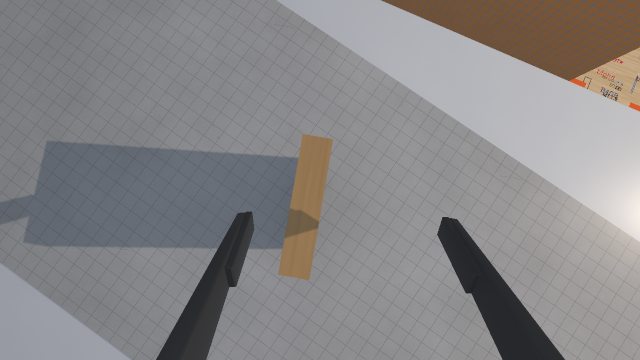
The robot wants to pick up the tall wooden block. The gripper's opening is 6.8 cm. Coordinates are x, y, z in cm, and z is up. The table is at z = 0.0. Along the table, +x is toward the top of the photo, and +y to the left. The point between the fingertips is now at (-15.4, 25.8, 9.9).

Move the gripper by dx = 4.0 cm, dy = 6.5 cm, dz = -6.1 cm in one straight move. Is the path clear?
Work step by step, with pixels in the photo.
Path of the gripper's tip: (346, 222) to (224, 145)
Height above the table: 9.9 cm to 3.8 cm
After 5.9 cm, a finger hits the tall wooden block at (328, 163).
Answer: No.
